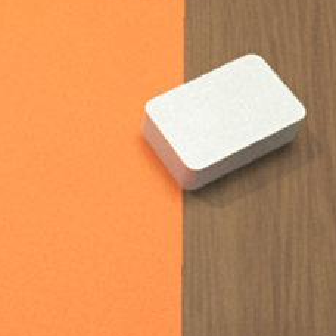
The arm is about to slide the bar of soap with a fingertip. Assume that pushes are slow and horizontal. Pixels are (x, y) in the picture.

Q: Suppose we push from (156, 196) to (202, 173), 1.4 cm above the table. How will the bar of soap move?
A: It slides, and turns counterclockwise by about 10° (seen from above).
